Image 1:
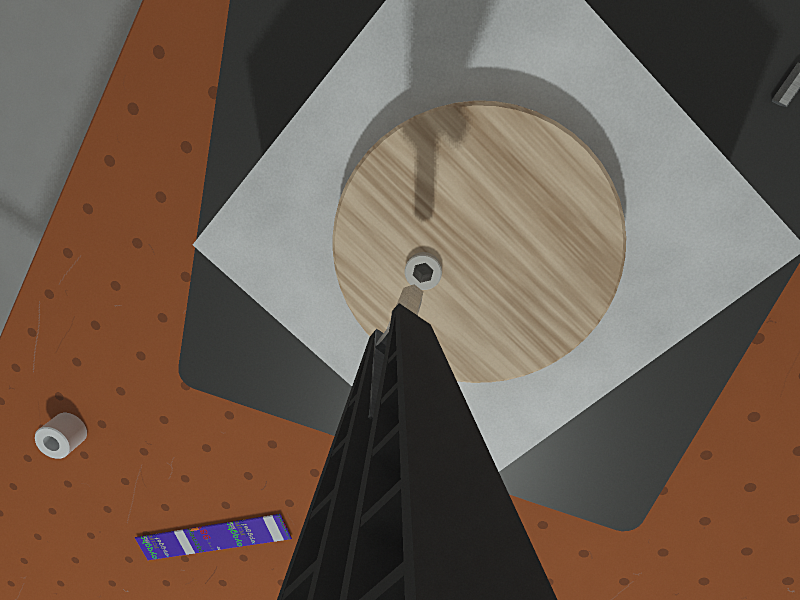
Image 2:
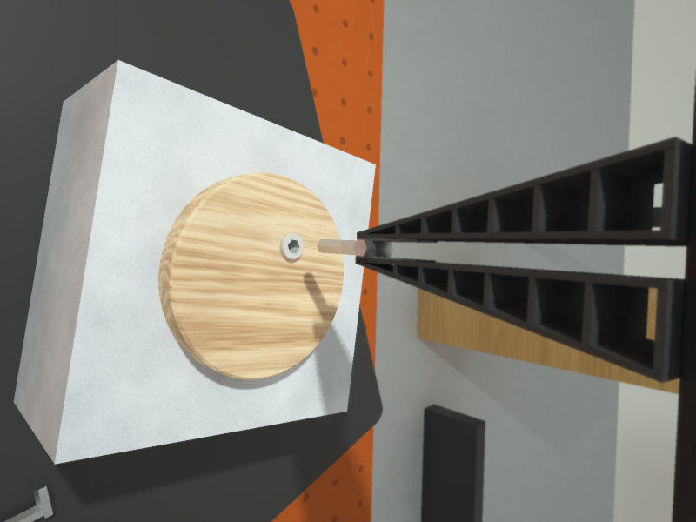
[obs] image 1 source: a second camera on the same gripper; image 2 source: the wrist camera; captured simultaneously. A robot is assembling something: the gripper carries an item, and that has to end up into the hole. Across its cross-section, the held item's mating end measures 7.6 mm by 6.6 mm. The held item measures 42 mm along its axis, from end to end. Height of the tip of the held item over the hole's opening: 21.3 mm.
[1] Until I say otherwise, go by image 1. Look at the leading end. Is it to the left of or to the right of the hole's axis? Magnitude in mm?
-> Left, 1 mm
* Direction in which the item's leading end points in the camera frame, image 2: [-0.71, -0.04, 0.71]

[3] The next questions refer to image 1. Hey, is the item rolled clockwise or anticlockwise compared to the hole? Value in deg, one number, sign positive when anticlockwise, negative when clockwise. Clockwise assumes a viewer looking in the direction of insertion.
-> 4.9

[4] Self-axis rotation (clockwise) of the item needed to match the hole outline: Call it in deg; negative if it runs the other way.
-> 4.9
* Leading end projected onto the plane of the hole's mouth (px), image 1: (420, 274)
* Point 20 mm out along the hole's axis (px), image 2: (319, 247)
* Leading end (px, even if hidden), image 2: (322, 246)
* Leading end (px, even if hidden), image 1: (412, 294)
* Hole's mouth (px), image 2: (293, 246)

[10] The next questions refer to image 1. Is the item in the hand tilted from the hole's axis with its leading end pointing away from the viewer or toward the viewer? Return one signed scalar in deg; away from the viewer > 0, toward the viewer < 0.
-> 0.2
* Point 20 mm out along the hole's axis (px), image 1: (416, 291)
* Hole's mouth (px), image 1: (422, 272)
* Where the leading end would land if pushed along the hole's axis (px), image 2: (294, 244)

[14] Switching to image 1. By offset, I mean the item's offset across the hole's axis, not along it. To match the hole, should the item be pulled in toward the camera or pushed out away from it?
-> Pulled in

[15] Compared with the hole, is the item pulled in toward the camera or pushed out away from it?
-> Pushed out
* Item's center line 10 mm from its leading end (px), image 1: (408, 305)
